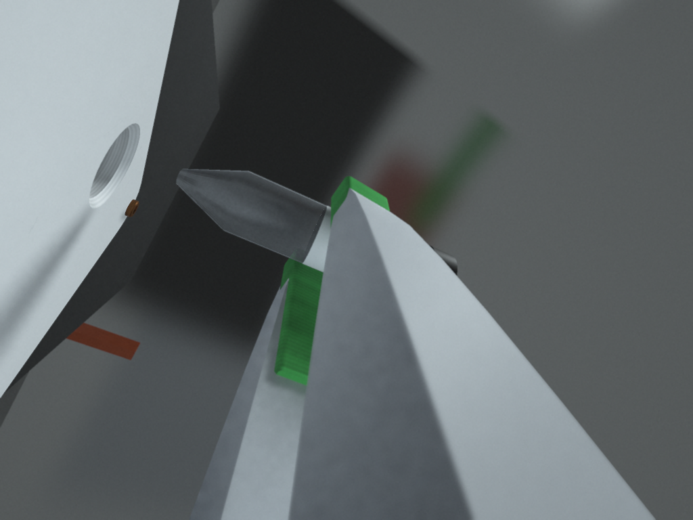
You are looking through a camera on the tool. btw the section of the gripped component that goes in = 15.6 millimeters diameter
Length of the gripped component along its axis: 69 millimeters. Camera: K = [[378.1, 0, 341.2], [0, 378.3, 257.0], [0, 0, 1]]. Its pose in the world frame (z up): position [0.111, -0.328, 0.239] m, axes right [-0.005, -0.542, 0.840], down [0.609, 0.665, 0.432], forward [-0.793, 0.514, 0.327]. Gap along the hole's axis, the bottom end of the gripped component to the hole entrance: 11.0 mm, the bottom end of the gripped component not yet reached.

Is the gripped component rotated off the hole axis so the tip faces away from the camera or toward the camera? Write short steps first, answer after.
Tip at [180, 176]
30 mm back along its center line: [298, 227]
If it were straight, that would be at [293, 234]
The difference has a component of 3.9 px toward the camera
At about 0.78 px/mm, that's 3.9 / 0.78 = 5.0 mm
Its tail end leans asin(5.0 / 30) = 10° that way, so its tip points away from the camera
Final answer: Away
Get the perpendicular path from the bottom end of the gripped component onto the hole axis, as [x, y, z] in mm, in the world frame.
[7.5, 0.1, 0.0]
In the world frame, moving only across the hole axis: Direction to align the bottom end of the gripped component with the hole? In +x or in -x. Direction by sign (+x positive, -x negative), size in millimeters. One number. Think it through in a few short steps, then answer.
Move down in the image ≈ 4.3 mm, along [0.57, 0.82, 0.00]
Move away from the camera ≈ -6.1 mm, along [-0.82, 0.57, 0.00]
x: 4.3 × 0.57 + -6.1 × -0.82 = 7.5 mm
Final answer: 7.5
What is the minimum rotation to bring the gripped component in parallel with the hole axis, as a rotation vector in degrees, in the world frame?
[-9, -6, 0]
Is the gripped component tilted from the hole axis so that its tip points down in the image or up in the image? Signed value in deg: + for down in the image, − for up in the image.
4
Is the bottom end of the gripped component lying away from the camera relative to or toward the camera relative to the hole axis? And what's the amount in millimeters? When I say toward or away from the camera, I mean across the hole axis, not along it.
Away, 6.1 mm
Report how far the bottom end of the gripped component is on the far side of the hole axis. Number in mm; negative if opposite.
6.1
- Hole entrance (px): [116, 166]
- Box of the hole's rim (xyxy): [93, 130, 136, 201]
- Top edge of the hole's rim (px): [134, 131]
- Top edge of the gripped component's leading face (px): [183, 169]
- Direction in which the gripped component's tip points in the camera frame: [-0.91, -0.39, -0.17]
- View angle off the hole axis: 76 degrees
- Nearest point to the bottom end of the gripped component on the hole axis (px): [168, 192]
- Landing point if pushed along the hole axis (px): [132, 152]
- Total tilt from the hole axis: 10 degrees
